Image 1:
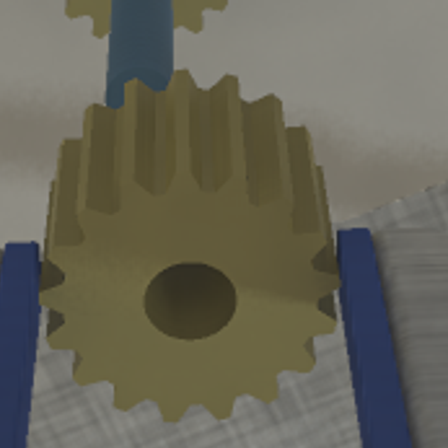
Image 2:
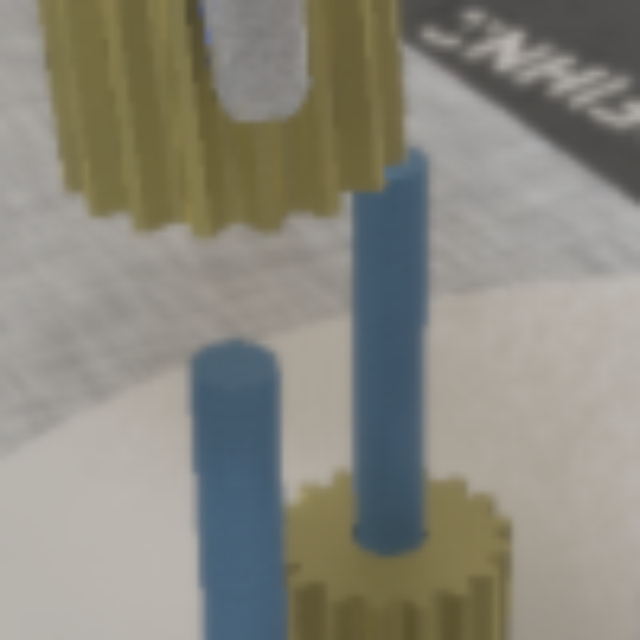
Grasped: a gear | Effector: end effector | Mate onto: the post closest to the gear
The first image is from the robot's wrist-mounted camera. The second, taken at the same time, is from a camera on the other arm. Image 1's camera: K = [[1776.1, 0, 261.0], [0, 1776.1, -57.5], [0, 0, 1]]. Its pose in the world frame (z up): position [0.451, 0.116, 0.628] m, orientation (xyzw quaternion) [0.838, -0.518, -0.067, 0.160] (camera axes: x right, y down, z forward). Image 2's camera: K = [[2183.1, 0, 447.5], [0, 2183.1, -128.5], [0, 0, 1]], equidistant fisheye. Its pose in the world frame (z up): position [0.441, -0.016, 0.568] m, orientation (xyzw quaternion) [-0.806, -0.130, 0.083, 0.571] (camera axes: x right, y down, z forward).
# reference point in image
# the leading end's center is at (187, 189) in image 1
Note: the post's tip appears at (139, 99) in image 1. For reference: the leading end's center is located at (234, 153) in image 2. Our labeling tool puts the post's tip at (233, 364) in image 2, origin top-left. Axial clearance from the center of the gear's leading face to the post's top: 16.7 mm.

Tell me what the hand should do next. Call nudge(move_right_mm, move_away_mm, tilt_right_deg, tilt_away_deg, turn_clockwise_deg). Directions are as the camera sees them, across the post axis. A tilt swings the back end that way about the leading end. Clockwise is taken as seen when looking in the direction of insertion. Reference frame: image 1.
nudge(-3.7, 0.3, 0, -4, 0)
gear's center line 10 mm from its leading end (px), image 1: (189, 266)
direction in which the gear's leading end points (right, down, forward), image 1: [-0.05, -0.40, 0.91]
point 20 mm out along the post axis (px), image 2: (224, 74)
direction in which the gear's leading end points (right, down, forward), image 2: [0.06, 0.94, 0.34]
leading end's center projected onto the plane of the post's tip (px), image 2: (242, 396)
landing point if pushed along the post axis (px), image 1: (184, 95)
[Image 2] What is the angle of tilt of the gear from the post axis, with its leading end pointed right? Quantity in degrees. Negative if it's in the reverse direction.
4.1
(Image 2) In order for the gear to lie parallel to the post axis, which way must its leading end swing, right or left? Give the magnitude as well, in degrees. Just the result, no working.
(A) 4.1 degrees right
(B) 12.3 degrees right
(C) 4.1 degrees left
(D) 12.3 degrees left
C
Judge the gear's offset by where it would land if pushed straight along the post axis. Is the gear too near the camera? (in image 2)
Yes
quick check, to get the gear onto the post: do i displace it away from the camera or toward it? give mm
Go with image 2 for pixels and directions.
away from the camera, 4 mm
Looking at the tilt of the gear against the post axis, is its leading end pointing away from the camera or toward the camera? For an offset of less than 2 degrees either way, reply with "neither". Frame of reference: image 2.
neither
